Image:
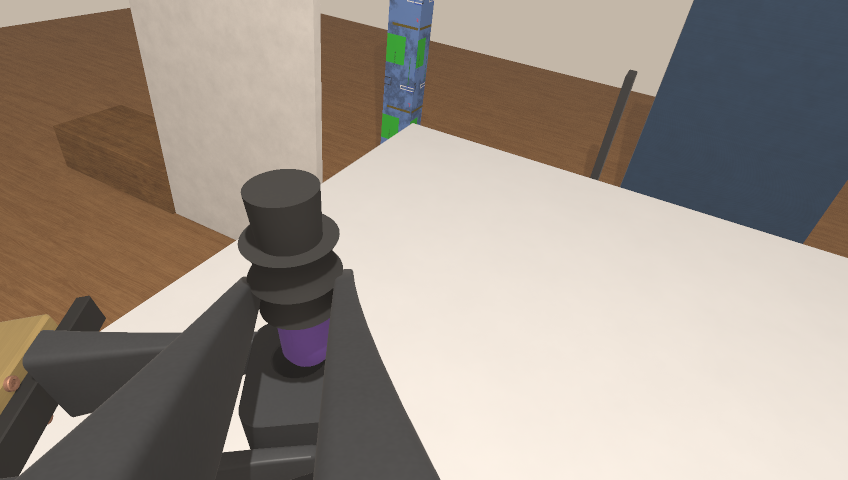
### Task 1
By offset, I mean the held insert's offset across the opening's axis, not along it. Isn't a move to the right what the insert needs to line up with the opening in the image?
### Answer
No
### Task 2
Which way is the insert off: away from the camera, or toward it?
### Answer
toward
